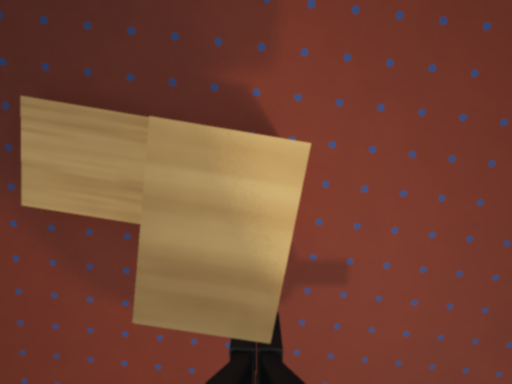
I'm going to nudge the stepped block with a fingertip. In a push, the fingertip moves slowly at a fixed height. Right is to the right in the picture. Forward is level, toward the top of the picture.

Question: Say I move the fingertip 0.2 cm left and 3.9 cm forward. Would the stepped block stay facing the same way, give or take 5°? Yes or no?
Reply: No

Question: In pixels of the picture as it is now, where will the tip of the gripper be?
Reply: (251, 240)

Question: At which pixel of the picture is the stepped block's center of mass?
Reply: (196, 190)

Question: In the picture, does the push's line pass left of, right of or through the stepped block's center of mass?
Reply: Right of it

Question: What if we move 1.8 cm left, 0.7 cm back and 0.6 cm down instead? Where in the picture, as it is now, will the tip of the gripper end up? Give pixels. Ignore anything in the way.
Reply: (215, 336)

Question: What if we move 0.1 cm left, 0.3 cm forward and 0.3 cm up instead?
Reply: (253, 330)
